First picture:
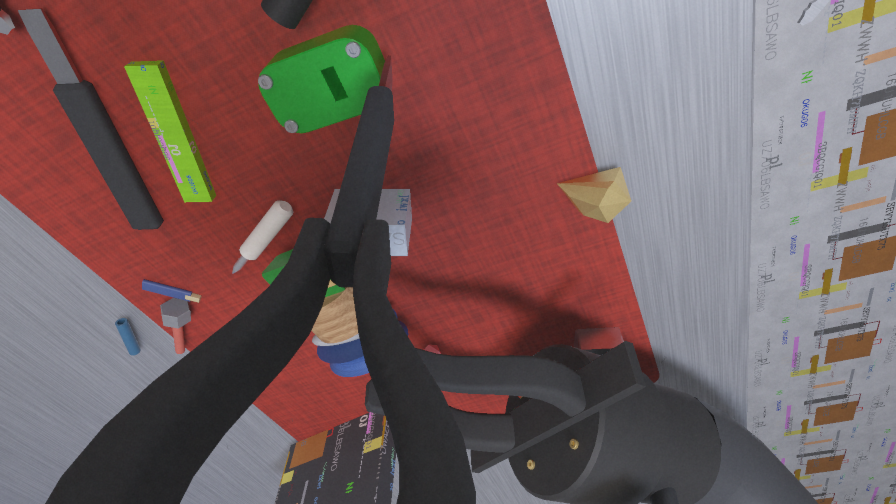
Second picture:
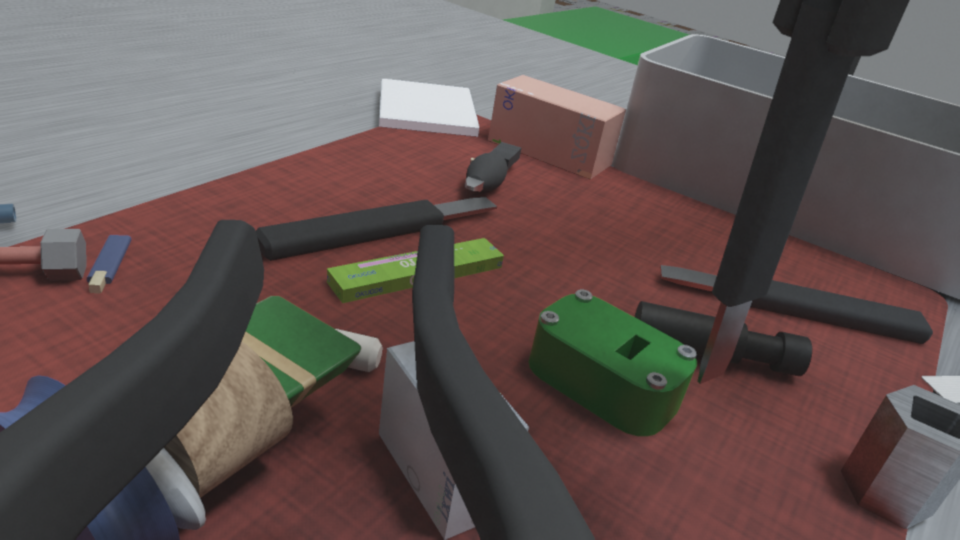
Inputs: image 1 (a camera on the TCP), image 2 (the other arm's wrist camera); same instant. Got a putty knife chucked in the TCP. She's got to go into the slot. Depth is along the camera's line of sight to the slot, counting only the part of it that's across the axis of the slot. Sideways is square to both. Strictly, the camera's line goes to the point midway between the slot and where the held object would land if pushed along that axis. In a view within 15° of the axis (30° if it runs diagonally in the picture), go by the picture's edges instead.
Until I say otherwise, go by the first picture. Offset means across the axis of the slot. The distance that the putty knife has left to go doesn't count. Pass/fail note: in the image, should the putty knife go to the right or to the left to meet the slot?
To the left
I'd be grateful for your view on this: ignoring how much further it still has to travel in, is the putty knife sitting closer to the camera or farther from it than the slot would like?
closer
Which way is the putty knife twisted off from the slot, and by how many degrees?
Clockwise, 20°
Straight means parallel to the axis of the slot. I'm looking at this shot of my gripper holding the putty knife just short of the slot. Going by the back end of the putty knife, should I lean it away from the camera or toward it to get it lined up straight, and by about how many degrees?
Toward the camera, 5°
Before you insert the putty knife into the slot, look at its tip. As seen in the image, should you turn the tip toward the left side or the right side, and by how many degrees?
The right side, 2 degrees
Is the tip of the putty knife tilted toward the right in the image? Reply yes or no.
no
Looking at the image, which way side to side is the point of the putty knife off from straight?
Left
